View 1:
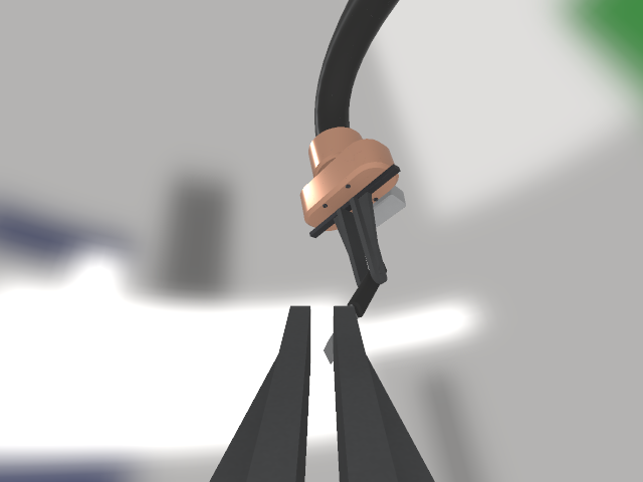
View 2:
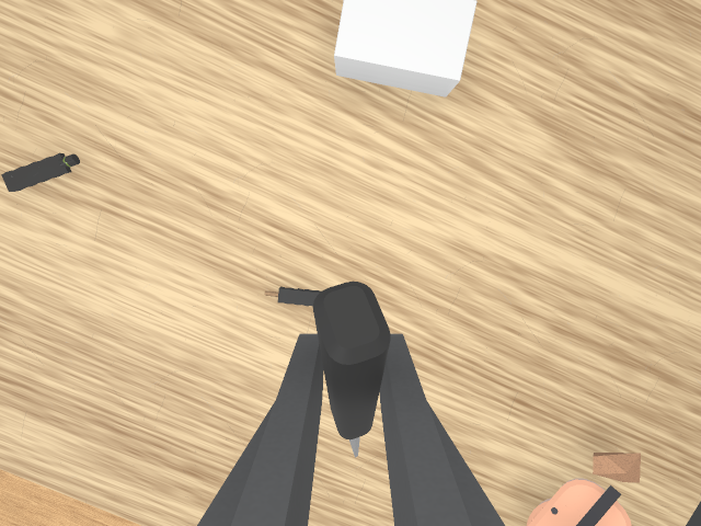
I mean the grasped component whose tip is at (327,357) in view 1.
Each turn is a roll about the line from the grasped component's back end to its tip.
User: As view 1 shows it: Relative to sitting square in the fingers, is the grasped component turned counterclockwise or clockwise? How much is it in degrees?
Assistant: 19 degrees clockwise
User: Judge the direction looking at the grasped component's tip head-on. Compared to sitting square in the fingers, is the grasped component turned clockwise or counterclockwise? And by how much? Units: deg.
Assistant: 19 degrees clockwise
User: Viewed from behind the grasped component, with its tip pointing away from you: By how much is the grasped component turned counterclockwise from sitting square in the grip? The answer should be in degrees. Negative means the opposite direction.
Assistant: 19
